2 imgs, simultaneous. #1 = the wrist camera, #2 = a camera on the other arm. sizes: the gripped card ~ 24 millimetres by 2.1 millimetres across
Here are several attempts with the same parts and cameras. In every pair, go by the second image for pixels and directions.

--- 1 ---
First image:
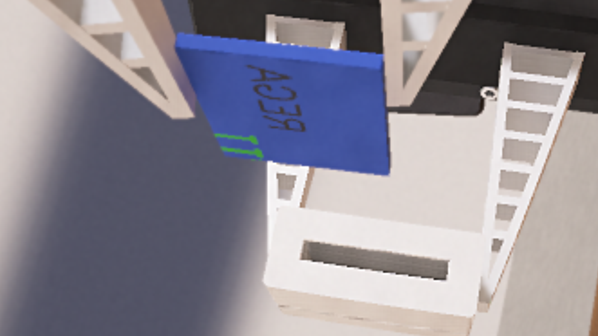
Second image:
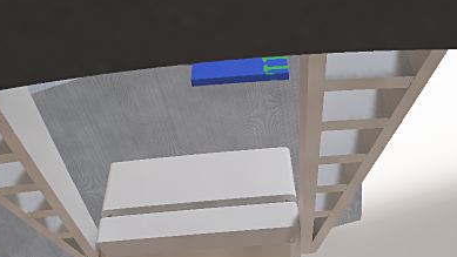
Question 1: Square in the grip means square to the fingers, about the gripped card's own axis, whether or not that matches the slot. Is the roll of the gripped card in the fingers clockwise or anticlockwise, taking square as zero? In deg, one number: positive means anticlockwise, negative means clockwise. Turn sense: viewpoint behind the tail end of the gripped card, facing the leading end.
-11
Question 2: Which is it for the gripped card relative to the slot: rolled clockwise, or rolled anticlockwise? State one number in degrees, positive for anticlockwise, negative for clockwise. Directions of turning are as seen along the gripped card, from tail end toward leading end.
1
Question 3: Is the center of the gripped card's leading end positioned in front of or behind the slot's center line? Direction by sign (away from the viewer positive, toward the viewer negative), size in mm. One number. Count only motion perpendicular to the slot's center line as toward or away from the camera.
-5.3
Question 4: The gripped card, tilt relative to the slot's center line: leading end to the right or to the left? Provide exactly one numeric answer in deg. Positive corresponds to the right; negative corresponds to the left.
0
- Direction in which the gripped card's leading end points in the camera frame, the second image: [0.04, 0.75, -0.66]

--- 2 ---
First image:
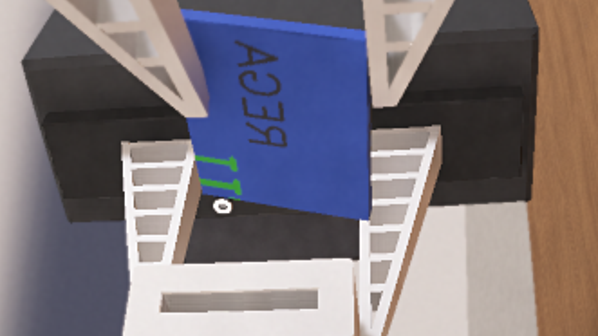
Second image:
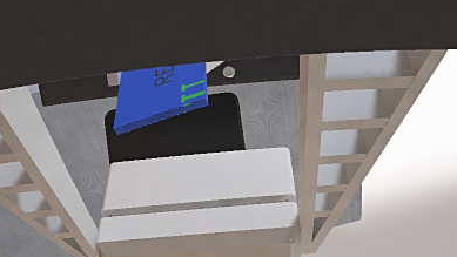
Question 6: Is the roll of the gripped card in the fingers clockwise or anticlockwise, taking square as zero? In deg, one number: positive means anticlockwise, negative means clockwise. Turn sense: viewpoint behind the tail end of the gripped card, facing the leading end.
-13
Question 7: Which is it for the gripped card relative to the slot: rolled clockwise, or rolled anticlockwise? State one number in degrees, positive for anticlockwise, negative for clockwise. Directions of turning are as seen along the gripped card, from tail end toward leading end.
-13
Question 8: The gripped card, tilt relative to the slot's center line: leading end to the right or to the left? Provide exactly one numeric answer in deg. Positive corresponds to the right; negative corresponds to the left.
3
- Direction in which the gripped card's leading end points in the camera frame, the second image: [0.09, 0.76, -0.64]

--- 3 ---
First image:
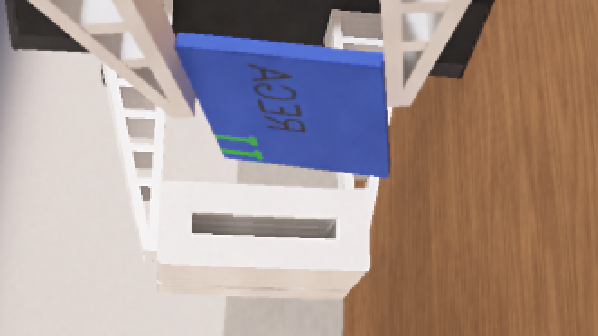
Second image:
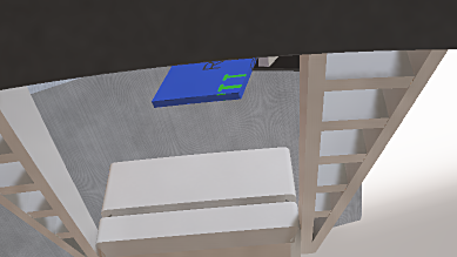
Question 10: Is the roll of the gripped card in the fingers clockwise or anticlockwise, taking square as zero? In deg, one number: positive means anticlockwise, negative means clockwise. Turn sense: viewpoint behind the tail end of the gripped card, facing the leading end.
-11
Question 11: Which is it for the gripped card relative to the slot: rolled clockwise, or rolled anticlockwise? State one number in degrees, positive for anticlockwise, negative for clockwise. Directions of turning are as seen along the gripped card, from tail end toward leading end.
-11
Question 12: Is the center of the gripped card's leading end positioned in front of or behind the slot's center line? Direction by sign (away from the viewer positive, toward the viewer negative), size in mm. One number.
0.3
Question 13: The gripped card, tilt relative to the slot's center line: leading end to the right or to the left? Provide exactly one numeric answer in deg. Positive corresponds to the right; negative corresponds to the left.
-15
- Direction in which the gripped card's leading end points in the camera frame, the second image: [-0.22, 0.77, -0.61]

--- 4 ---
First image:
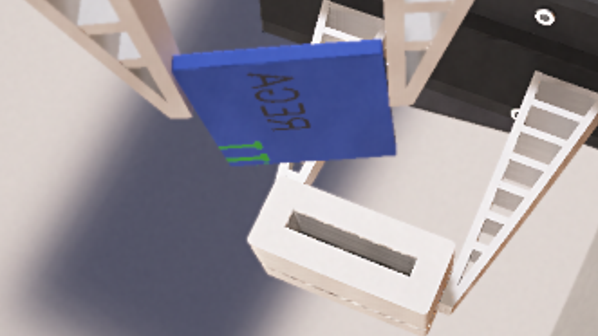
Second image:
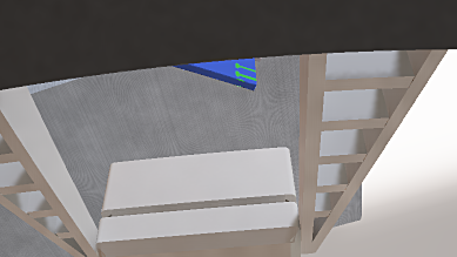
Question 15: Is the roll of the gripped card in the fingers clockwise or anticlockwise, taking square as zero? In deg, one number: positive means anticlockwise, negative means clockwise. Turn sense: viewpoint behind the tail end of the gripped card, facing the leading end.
0
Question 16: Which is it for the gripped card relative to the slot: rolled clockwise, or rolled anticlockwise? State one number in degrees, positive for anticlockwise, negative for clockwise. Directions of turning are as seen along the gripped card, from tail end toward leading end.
25
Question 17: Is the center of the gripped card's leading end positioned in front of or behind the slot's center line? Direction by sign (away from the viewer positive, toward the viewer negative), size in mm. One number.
0.5
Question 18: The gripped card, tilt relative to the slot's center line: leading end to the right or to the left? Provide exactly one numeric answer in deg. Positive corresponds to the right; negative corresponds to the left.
-1
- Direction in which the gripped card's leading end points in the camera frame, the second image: [0.04, 0.73, -0.69]
